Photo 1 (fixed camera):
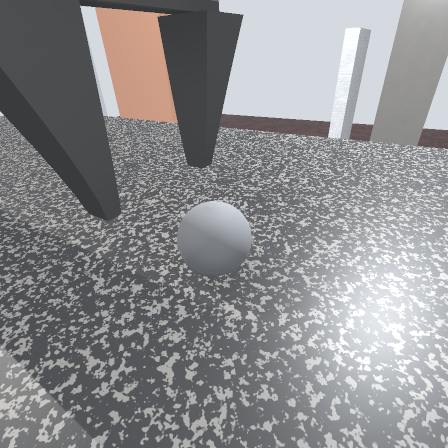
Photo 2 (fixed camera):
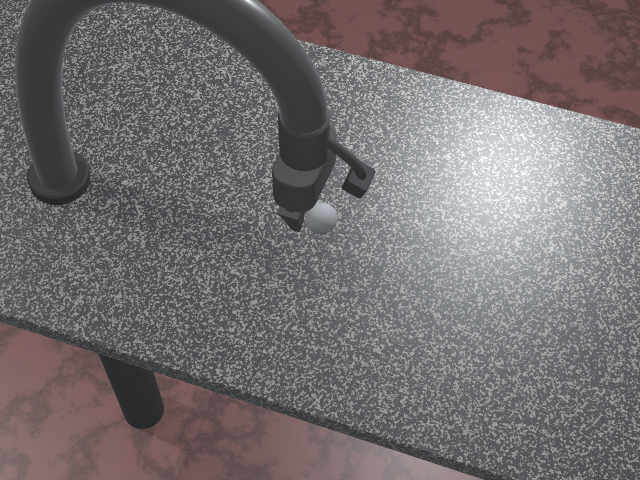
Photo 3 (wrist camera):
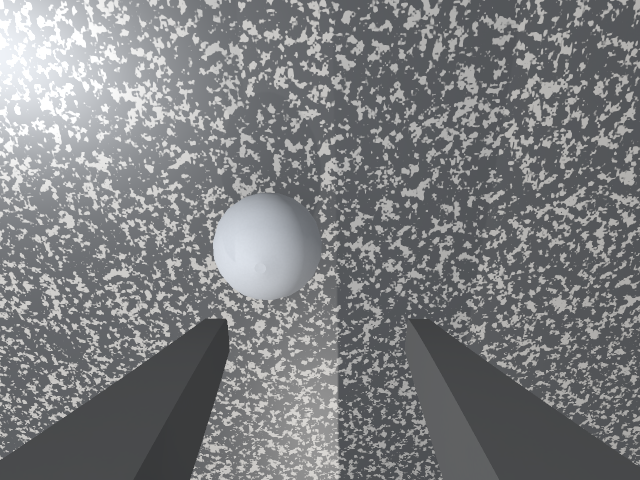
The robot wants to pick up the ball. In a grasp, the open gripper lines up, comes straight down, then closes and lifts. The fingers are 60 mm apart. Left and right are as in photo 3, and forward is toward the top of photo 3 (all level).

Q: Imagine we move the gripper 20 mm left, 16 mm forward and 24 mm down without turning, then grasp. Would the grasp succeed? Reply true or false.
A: false

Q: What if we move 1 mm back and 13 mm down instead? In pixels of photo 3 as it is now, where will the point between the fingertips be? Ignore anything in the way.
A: [317, 316]

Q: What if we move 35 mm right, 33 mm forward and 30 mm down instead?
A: [407, 214]

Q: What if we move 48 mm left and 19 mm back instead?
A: [183, 380]

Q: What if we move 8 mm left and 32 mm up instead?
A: [284, 408]

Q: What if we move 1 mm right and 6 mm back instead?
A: [319, 347]

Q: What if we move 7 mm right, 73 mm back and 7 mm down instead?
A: [334, 468]
